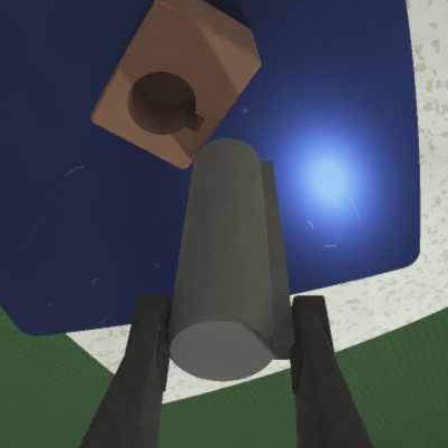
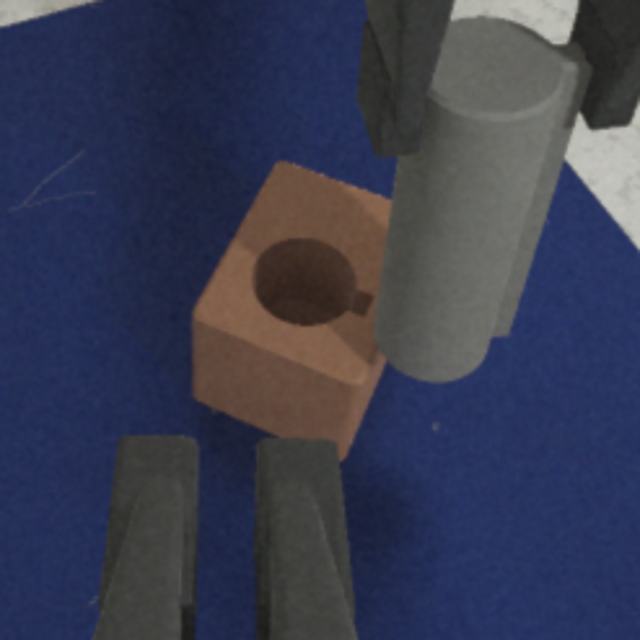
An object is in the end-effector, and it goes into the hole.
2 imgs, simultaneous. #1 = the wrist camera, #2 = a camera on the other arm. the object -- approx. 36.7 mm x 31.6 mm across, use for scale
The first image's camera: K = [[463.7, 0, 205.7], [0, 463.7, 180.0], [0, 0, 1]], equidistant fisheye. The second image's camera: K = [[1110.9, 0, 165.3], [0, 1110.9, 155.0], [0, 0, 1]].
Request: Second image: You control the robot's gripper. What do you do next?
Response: Swing the object's tail end 3° to the right, pivoting on its leading end. Roll it 33° clockwise, as seen from its tail end. Shift the object 39 mm to the left and 14 mm further from the camera. Then slide it straight in.
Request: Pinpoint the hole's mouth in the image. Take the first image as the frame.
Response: [161, 104]
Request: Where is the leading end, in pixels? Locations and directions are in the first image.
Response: [227, 167]
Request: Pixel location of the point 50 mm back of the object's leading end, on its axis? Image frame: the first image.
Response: [225, 233]
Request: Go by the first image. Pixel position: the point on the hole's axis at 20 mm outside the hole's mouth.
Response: [157, 123]
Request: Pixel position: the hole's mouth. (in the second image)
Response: [304, 280]
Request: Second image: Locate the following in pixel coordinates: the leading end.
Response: [430, 334]
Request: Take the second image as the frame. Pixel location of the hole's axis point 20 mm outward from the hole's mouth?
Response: [309, 242]
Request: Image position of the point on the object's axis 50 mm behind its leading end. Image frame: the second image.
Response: [453, 225]
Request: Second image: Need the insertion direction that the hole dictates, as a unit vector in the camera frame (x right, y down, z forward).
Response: [0.02, 0.64, 0.77]
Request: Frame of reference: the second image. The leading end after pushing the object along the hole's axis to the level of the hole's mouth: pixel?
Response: [424, 352]
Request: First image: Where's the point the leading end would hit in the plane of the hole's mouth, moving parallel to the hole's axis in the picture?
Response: [226, 156]
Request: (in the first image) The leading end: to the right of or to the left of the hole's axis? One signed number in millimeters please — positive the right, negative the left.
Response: 32
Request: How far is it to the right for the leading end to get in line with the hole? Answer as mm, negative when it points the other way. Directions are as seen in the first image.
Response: -32
